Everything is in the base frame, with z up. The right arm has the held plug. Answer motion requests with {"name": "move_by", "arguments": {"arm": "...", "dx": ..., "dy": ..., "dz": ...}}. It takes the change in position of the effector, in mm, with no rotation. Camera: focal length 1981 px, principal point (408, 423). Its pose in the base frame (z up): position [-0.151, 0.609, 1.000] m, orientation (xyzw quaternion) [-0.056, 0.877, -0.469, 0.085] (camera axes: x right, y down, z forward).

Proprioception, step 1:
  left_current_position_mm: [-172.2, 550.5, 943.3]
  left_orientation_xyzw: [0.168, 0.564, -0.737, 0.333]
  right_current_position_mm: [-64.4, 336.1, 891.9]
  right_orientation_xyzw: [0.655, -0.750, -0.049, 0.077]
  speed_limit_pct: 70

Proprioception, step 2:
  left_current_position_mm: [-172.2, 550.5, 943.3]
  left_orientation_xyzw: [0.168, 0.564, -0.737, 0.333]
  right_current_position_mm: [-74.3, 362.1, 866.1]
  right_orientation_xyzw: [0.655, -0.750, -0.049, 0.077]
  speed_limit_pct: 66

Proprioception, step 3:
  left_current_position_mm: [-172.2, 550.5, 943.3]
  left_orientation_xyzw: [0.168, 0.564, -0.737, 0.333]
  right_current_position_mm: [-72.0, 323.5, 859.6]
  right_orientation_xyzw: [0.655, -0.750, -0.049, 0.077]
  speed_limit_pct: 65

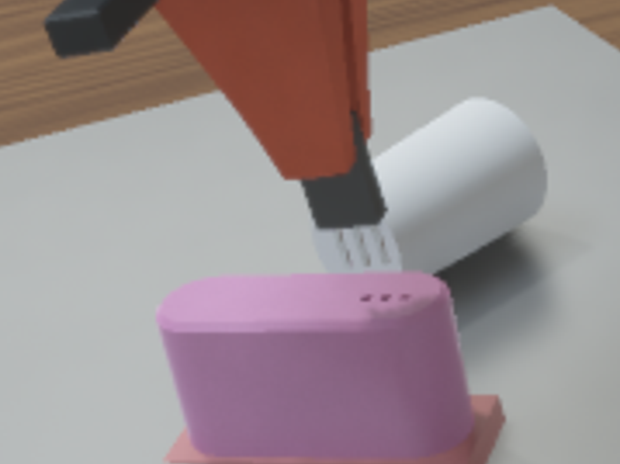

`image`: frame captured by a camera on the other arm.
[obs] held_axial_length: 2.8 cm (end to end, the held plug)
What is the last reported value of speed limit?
65%
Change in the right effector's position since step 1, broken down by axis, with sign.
[-7.6, -12.6, -32.3]
